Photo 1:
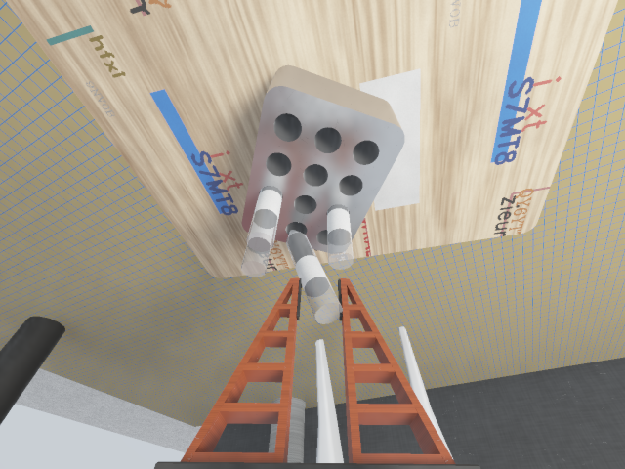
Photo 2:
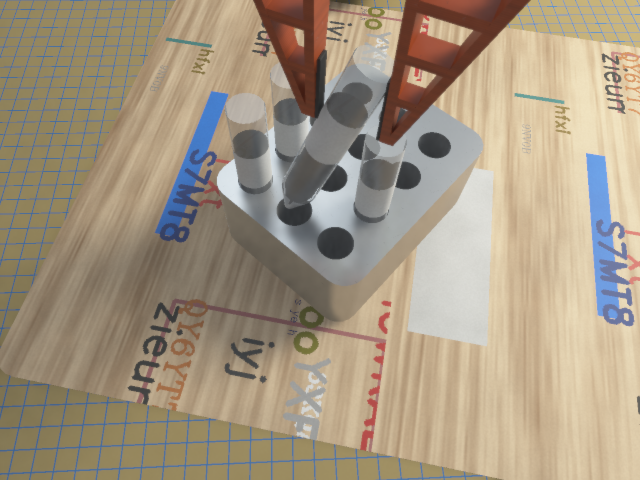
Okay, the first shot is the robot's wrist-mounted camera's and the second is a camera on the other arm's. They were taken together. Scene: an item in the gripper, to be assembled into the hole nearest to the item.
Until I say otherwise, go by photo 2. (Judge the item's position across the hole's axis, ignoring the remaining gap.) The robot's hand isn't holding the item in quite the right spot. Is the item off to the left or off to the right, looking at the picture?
It's off to the left.

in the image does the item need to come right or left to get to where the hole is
right

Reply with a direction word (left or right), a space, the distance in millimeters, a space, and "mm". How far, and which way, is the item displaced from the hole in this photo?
left 2 mm

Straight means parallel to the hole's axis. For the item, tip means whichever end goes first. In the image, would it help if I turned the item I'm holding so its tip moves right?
Yes

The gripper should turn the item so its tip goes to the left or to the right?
So the tip goes to the right.

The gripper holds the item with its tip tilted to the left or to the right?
The tip is tilted to the left.

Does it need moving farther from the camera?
No.

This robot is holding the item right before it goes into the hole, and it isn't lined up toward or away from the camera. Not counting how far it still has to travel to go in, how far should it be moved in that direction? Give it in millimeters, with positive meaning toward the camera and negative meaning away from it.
+1 mm

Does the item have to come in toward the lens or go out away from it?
in
